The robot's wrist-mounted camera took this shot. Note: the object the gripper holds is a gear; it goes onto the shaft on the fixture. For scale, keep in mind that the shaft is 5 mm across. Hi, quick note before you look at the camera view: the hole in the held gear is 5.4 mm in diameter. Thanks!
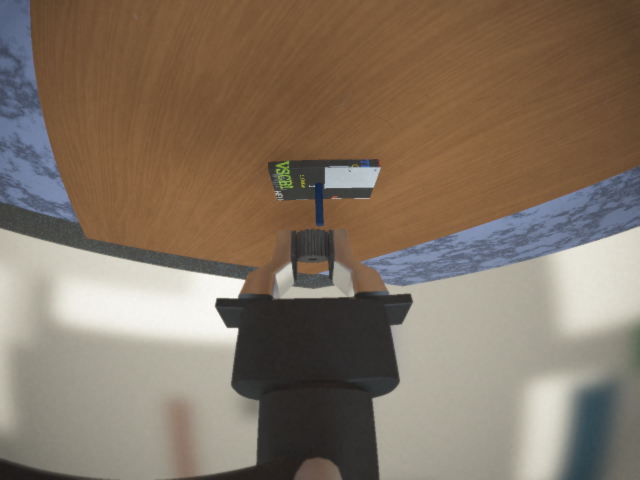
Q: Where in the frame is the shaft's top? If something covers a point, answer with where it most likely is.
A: (319, 224)
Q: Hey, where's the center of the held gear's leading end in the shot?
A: (312, 234)
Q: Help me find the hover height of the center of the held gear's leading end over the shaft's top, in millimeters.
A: 7.2 mm
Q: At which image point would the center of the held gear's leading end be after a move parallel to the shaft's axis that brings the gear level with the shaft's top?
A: (311, 222)
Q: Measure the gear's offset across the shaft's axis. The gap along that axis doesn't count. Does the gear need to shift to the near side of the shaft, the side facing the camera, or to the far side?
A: far
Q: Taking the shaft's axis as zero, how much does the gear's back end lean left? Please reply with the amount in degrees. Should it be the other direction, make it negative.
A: 0
